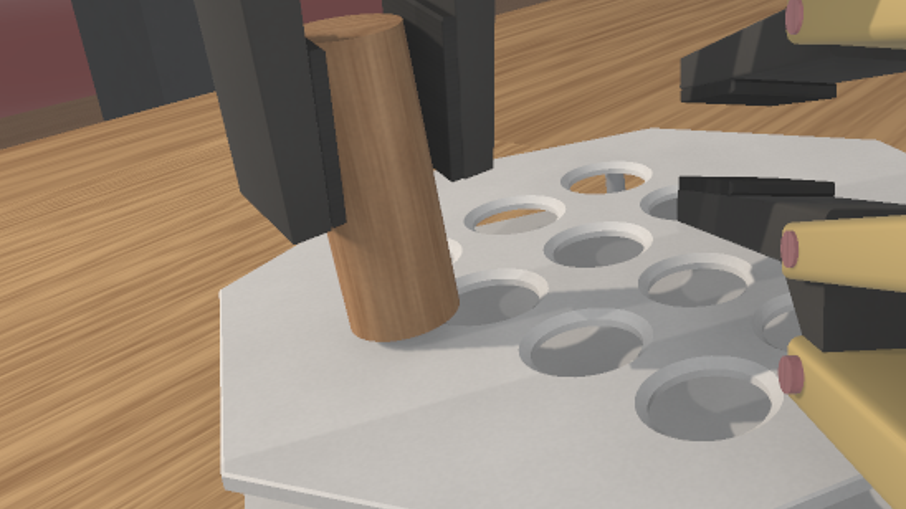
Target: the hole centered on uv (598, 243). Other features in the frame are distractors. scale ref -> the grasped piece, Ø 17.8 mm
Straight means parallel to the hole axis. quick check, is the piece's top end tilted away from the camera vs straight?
no

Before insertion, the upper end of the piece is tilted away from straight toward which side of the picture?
Left

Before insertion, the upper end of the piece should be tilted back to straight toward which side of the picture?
Right

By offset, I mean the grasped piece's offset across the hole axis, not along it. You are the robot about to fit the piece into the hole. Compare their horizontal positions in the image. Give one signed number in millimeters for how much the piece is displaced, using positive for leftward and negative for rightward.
+35.6 mm

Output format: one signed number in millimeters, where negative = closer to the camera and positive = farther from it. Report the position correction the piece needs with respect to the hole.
20.8

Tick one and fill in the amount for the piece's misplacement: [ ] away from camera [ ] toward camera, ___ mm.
Toward camera, 20.8 mm
